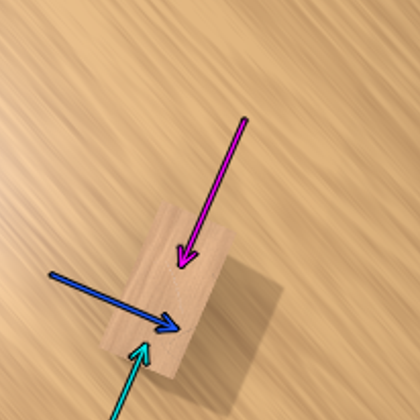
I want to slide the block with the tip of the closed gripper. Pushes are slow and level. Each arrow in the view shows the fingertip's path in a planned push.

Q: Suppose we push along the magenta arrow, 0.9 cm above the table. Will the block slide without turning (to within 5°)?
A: Yes
